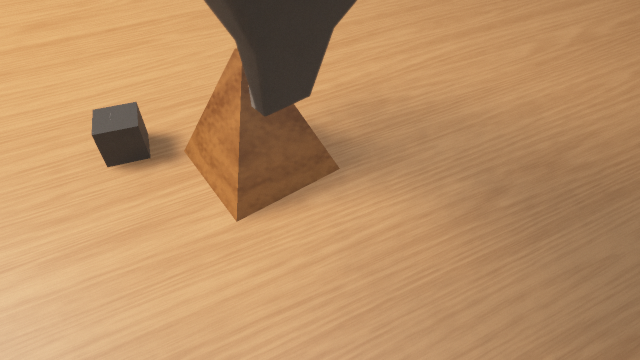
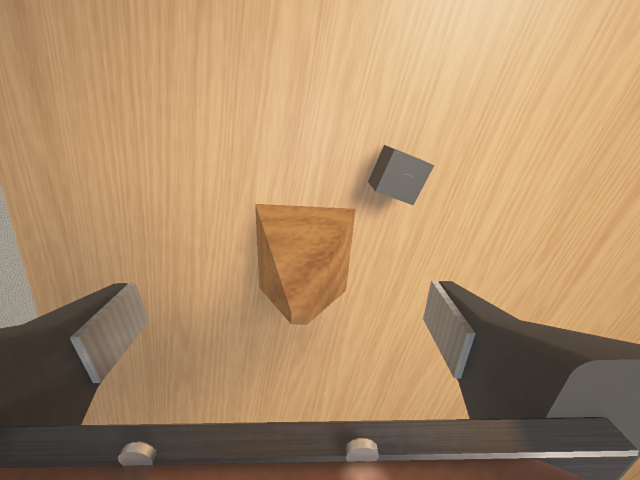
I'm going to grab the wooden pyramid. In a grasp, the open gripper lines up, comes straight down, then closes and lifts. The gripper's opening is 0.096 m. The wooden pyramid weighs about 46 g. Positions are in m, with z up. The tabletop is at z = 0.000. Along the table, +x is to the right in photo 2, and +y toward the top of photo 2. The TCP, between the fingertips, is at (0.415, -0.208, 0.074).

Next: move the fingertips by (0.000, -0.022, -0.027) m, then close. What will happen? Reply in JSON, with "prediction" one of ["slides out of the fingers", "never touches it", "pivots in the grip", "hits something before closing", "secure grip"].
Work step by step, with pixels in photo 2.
Open fingertips: (189, 304) and (396, 302)
Their height above the table: 0.048 m
Way in: clear.
The fingers overlap it by 0.013 m from their tips.
Width at the pads: 0.017 m
Once gripped, the pads press on it about 25° from head-on.
Weight: about 46 g
Center of mass: (303, 264), 0.002 m horizontally from the middle of where it's gripped
The pads can hold that.
Answer: {"prediction": "secure grip"}

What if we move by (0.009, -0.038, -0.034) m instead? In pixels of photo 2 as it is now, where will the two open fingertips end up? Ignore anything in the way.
(219, 319) and (406, 317)

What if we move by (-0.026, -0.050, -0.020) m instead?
(141, 360) and (340, 358)

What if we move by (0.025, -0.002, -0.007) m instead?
(224, 294) and (483, 292)

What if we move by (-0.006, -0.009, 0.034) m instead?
(46, 423) and (445, 417)
